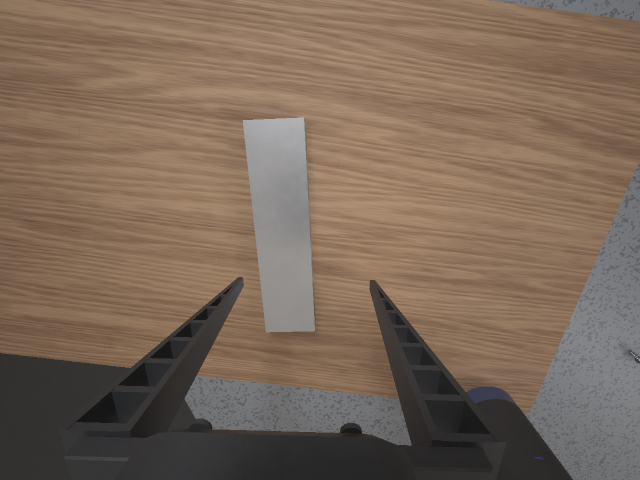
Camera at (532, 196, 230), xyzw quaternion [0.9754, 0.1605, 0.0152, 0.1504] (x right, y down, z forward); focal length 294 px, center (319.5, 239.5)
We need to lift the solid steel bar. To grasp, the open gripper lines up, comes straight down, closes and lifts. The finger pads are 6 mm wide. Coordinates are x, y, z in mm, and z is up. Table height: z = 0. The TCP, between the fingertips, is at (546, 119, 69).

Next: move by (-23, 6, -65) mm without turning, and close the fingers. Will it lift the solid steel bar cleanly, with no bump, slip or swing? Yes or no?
Yes

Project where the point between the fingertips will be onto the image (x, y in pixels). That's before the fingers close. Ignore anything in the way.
(286, 232)

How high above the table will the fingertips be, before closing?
4 mm
